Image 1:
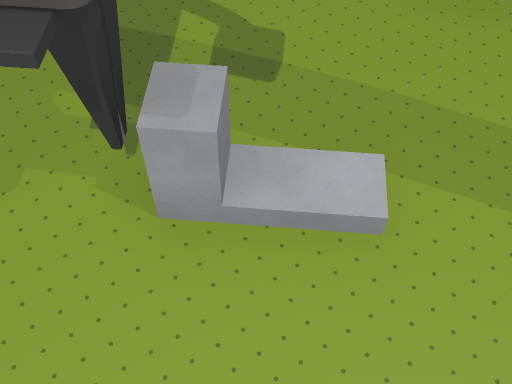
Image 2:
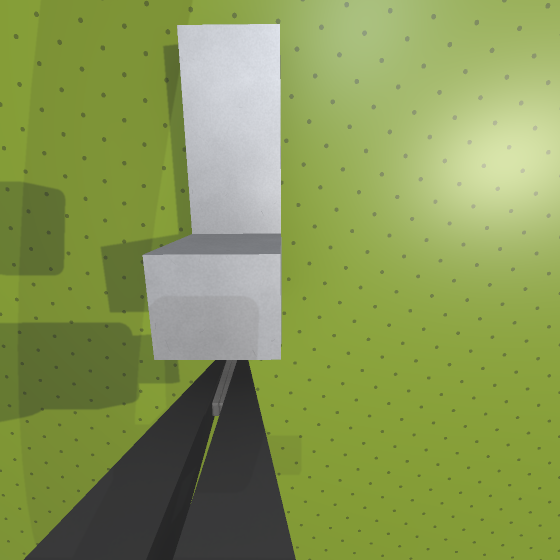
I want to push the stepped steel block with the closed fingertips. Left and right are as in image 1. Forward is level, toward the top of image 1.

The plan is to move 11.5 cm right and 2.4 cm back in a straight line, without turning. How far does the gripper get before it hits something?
About 1.3 cm
